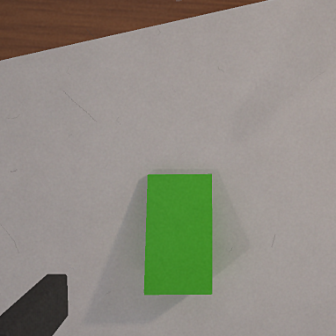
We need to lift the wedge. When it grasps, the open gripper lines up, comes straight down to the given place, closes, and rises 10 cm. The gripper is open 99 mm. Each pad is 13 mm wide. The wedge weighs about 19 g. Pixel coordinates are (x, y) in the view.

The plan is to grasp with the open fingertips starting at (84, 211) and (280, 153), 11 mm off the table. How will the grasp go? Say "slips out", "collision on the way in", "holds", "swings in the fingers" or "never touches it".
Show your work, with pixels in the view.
Way in: clear.
Between the pads: nothing. They close 4 mm short of it.
Answer: never touches it
